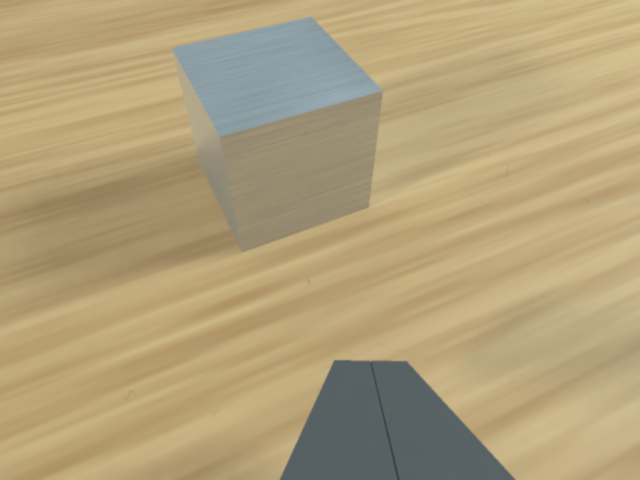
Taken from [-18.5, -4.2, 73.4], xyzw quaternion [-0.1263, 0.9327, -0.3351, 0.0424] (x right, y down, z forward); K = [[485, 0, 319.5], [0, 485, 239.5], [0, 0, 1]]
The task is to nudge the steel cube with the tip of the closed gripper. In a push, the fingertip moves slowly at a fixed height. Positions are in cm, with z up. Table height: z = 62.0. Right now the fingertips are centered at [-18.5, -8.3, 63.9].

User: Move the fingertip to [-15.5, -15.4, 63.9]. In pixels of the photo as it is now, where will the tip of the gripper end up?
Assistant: [318, 142]

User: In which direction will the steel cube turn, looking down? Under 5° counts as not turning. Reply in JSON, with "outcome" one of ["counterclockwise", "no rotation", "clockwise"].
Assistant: {"outcome": "counterclockwise"}
